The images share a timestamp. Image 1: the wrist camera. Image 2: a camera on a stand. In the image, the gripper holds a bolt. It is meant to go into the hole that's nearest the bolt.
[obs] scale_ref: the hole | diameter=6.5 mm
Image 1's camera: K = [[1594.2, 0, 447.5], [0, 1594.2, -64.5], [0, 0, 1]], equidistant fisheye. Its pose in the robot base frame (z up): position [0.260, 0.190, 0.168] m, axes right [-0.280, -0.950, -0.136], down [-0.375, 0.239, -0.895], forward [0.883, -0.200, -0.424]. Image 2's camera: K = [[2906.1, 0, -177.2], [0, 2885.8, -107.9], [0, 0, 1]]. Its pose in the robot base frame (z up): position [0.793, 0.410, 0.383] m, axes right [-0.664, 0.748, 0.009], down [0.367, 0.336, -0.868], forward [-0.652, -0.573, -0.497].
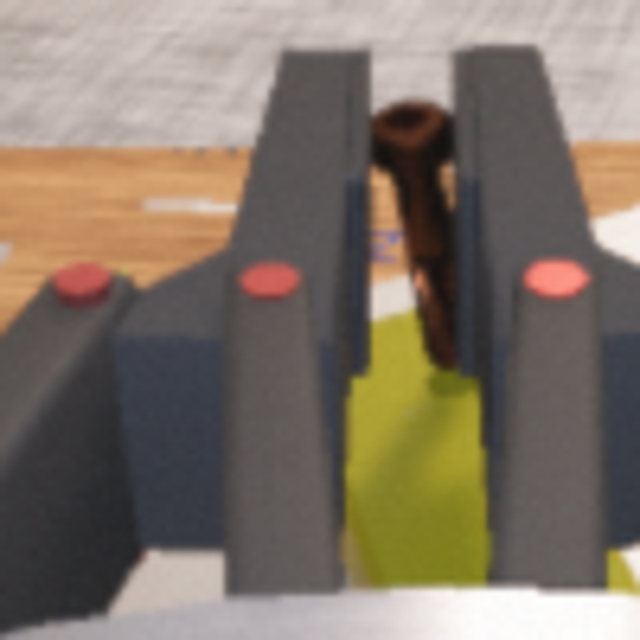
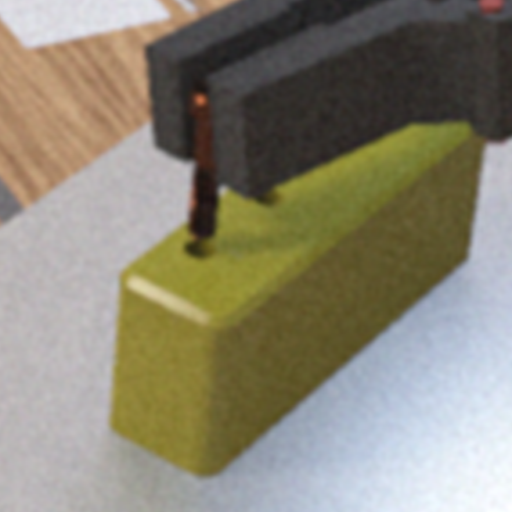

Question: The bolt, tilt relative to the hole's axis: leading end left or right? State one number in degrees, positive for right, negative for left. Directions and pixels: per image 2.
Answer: 0

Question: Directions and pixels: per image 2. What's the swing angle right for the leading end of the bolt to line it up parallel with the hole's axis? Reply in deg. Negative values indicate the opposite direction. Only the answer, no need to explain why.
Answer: 0
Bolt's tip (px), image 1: x=449, y=355
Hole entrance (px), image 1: x=453, y=379
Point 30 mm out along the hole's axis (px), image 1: x=416, y=174
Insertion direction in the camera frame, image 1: [0.14, 0.90, 0.42]
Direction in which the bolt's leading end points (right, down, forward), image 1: [0.14, 0.89, 0.43]
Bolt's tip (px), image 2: x=201, y=232
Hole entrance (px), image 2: x=200, y=249
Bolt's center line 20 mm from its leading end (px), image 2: x=209, y=147
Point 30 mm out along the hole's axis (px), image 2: x=211, y=121
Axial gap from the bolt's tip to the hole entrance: 4.0 mm
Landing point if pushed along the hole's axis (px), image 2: x=200, y=248
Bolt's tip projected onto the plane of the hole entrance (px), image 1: x=454, y=380
